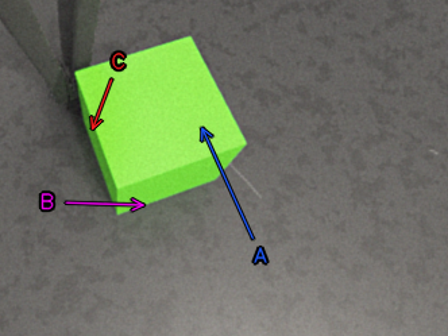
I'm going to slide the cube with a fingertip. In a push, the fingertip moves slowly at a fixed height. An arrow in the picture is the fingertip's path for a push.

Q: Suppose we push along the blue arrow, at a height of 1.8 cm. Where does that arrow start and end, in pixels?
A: From (252, 238) to (202, 128)

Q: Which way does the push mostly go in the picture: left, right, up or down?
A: up

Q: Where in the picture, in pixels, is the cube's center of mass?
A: (151, 130)

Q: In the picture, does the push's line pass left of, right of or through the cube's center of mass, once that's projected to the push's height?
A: Right of it

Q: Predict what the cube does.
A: It slides, and turns counterclockwise by about 35° (seen from above).
